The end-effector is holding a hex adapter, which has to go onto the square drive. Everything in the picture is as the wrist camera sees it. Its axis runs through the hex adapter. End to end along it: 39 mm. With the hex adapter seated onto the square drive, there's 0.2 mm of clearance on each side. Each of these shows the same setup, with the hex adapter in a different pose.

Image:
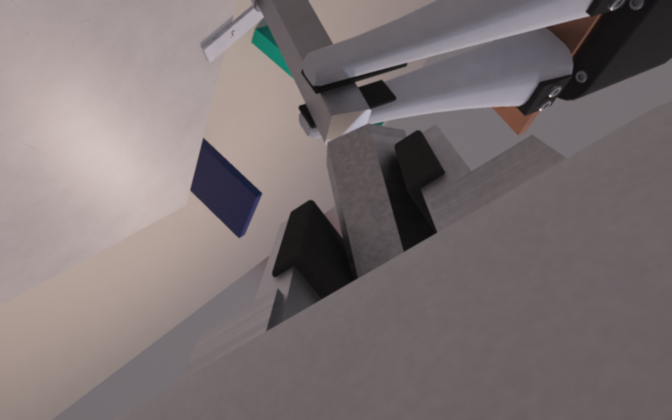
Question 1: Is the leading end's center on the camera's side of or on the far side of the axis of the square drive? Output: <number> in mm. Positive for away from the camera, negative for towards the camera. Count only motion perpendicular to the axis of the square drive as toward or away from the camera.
0.9
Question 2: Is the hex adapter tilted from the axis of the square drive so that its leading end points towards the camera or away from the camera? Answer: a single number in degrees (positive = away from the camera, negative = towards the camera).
-4
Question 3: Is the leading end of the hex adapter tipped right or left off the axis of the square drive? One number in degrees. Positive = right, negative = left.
12
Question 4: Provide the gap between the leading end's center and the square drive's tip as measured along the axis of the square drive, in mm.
8.3

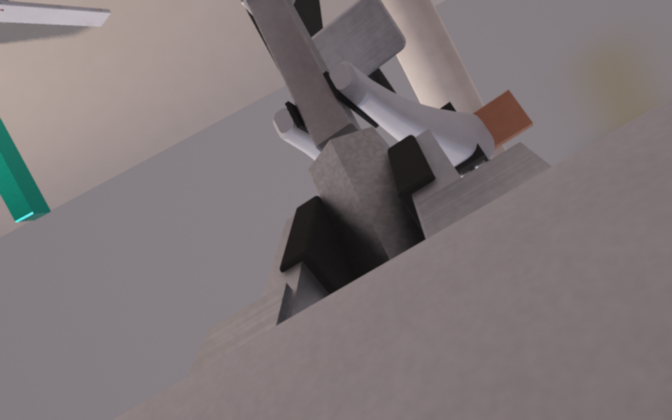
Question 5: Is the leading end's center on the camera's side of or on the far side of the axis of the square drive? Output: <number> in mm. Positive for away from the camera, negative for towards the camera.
0.0
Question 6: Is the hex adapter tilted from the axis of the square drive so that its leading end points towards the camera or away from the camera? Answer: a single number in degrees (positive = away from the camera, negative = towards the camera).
0
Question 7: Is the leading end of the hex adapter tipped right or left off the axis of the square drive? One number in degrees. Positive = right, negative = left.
0
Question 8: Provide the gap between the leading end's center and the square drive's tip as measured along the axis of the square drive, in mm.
4.9

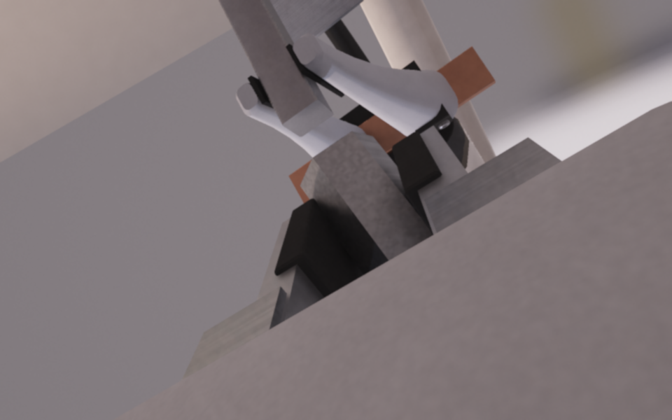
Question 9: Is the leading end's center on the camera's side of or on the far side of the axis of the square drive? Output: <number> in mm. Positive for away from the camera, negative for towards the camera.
1.9
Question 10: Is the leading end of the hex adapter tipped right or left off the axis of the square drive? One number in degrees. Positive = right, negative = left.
-8
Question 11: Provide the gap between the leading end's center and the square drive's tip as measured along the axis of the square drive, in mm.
14.6

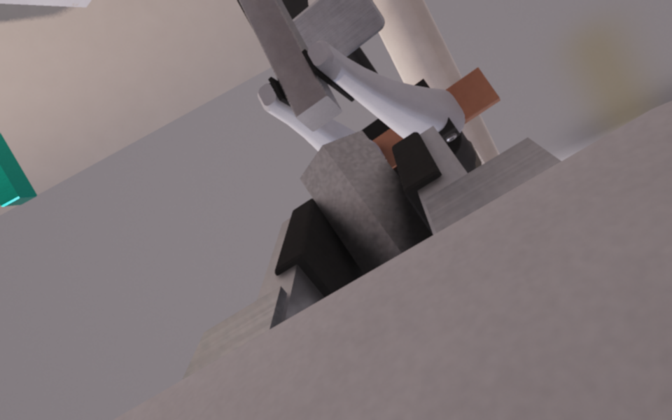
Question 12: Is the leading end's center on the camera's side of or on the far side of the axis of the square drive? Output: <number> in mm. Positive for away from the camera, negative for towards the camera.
-9.8
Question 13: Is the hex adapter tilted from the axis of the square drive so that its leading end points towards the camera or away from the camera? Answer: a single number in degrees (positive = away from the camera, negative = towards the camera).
2
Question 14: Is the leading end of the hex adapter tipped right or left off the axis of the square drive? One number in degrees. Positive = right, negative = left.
-8
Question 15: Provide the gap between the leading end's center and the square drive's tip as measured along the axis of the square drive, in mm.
24.5
